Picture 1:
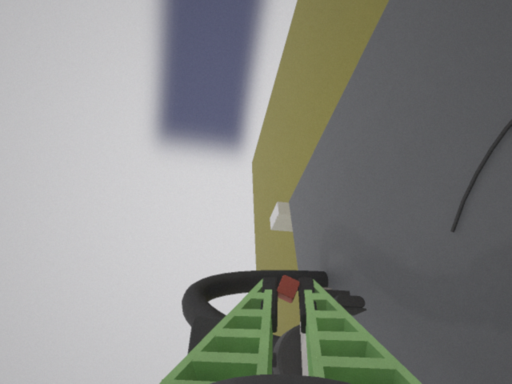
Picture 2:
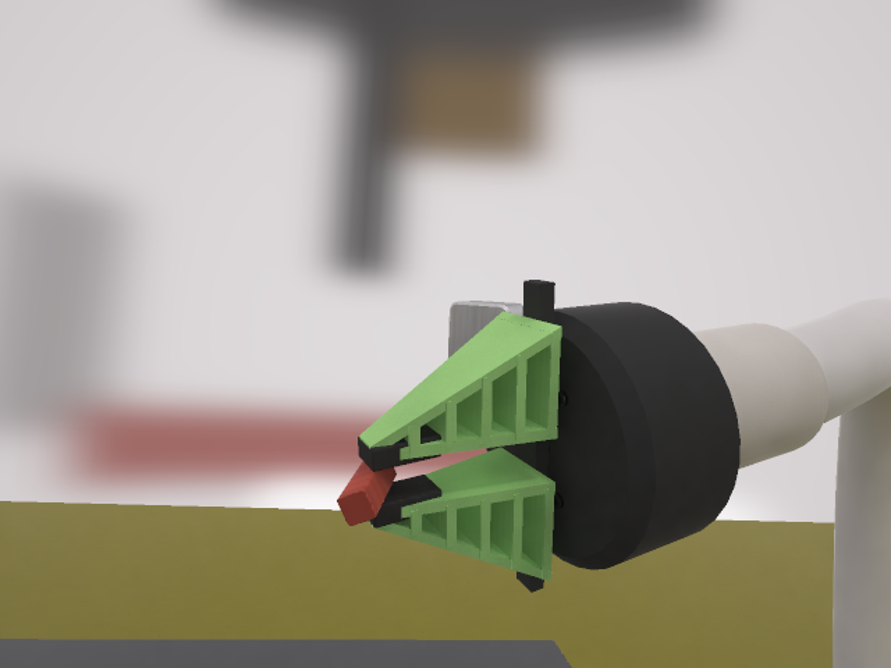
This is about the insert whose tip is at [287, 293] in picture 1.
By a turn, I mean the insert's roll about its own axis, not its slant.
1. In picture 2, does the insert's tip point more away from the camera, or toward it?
Toward

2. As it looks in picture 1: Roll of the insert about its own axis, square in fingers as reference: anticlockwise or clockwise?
Clockwise

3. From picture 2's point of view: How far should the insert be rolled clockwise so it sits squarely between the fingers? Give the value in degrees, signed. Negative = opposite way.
+23

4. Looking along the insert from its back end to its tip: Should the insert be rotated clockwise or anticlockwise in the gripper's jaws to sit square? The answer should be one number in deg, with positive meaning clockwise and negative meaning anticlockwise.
-23

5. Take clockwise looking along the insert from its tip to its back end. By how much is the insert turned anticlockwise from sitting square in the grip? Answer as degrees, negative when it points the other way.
+23
